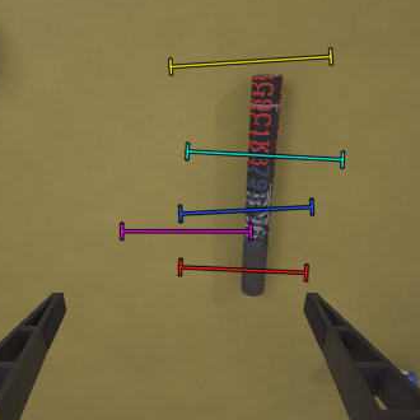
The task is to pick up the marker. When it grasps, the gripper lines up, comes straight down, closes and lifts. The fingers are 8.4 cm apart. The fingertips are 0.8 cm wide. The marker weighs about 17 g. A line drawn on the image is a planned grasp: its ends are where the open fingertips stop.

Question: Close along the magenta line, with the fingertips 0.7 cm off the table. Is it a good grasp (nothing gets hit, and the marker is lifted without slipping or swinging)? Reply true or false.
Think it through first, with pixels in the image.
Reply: Open fingertips: (121, 231) and (250, 231)
Way in: a finger hits the marker at (259, 232).
Answer: false
